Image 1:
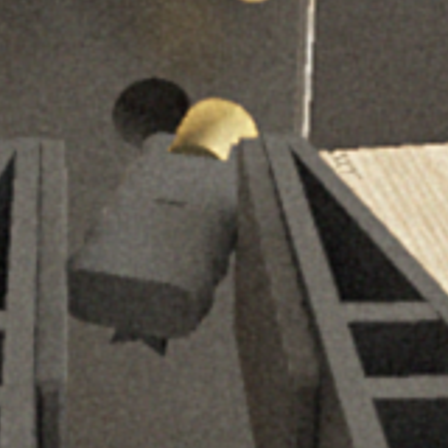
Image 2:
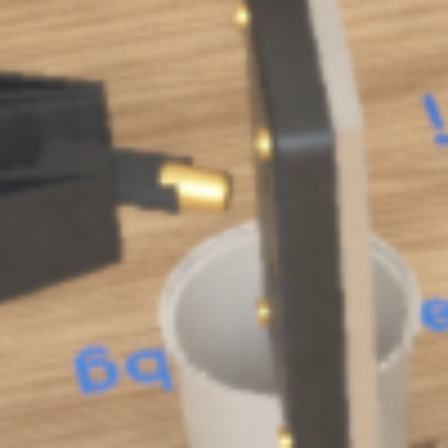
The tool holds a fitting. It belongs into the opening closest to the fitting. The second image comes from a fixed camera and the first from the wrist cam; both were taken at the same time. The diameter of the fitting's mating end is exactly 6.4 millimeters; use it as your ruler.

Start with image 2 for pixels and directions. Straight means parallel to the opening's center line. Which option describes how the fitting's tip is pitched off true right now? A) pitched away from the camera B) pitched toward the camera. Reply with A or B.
B
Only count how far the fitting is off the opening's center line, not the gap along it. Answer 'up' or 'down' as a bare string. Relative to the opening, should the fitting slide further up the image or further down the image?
up
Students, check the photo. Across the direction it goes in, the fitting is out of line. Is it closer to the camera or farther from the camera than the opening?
Closer
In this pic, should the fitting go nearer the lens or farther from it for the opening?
Farther
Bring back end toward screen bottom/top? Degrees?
Toward screen bottom, 15.7°
